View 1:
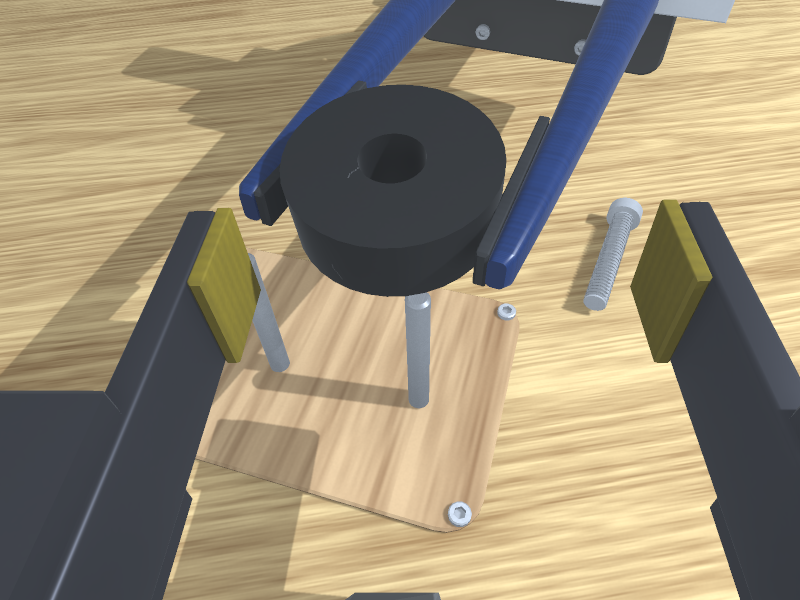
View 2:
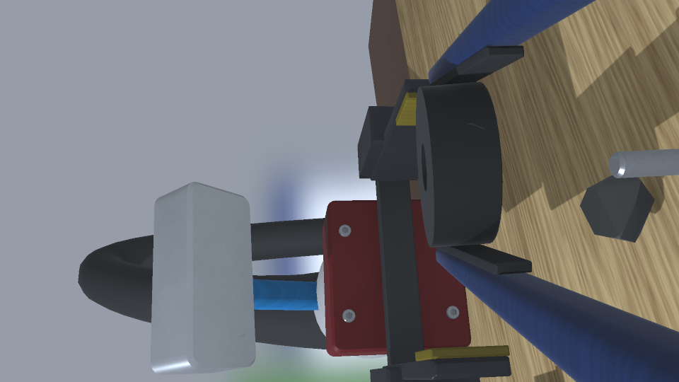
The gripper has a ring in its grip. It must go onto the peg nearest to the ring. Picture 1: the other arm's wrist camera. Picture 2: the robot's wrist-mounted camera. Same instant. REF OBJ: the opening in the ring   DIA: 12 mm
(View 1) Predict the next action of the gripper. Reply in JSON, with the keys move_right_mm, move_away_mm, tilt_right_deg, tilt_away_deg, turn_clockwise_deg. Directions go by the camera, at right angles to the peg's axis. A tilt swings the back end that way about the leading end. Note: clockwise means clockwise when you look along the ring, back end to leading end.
{"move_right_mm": 3.8, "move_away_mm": 3.5, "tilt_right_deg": 2, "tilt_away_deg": 8, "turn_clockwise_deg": 0}
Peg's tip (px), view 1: [417, 297]
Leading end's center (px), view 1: [397, 212]
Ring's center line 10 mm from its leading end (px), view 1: [393, 175]
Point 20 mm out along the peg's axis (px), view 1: [417, 237]
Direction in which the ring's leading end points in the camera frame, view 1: [0.05, 0.53, 0.85]
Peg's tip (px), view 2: [614, 165]
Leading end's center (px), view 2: [483, 163]
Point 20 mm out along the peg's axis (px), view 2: [532, 169]
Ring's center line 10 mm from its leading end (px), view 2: [442, 166]
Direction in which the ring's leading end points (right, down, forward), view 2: [1.00, -0.07, -0.06]
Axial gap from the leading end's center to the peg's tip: 30 mm
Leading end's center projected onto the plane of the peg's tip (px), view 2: [602, 157]
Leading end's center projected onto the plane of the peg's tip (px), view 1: [402, 308]
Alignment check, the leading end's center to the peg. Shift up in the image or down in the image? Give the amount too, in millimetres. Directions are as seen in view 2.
2 mm down
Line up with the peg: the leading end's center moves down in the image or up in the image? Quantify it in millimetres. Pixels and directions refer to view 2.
2 mm down
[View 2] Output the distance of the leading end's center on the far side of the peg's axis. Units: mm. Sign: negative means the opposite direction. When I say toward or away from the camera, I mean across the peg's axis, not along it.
5
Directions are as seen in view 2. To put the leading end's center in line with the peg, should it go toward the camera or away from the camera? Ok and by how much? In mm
5 mm toward
